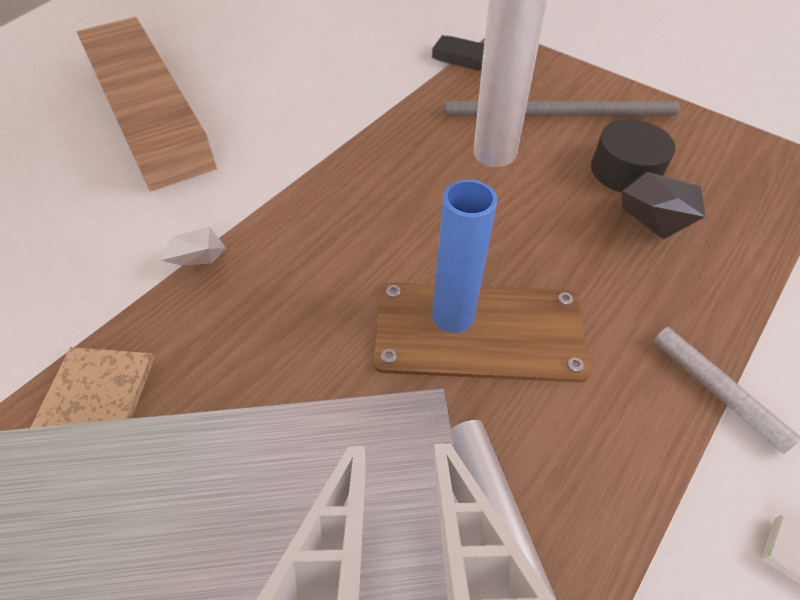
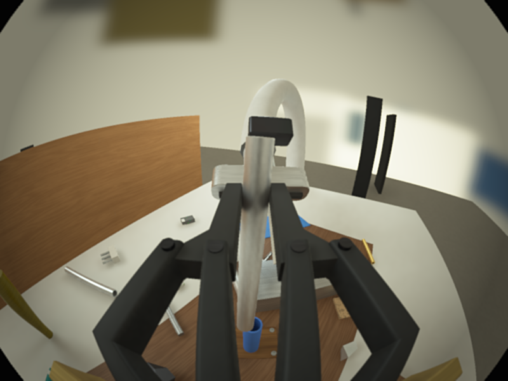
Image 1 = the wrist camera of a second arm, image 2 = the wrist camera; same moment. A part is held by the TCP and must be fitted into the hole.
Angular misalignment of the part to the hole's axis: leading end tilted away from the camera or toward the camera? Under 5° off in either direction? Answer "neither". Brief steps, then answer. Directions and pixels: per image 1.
If it were straight, the part would be seen about 52° from end-on
It's seen about 44° from end-on
Its top leans 52 - 44 = 8° toward the camera, so its leading end points away from the camera
So: Away
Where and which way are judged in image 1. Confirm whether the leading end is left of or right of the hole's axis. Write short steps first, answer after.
Leading end at (495, 150), hole at (470, 197)
Gap along the axis ≈ 12.8 mm
Pushed straight in, it lands at (489, 183)
Its miss has a component of 16.9 px right
Scale that way ≈ 3.22 px/mm
Offset = 16.9 / 3.22 = 5.2 mm
So: Right
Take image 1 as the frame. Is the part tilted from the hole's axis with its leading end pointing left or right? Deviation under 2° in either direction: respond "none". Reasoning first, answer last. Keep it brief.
Leading end at (495, 150)
30 mm back along its center line: (507, 66)
If it were straight, that would be at (511, 56)
The difference has a component of 2.5 px left
At about 3.96 px/mm, that's 2.5 / 3.96 = 0.6 mm
Its top leans asin(0.6 / 30) = 1° that way, so its leading end points right
So: none
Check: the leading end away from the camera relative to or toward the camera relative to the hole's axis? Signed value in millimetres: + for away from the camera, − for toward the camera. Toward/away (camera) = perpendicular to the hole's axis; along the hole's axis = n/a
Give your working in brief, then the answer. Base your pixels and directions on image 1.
Image 1: leading end at (495, 150), hole at (470, 197)
Image 2: leading end at (245, 325), hole at (252, 324)
Let g be the gap along the axis, d the offset away from image 1's camera, and s the offset to the right in image 1
s ≈ 5.3 mm
In image 1 it looks 14.4 mm out along the axis: 0.74 g + 0.68 d - 0.01 s = 14.4
In image 2 it looks -1.0 mm out along the axis: 0.42 g - 0.9 d + 0.06 s = -1.0
Solving: g = 12.7 mm, d = 7.4 mm
So: 7.4
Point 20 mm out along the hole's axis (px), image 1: (477, 144)
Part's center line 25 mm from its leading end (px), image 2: (246, 306)
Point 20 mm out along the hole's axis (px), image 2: (253, 314)
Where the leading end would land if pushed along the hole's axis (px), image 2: (245, 331)
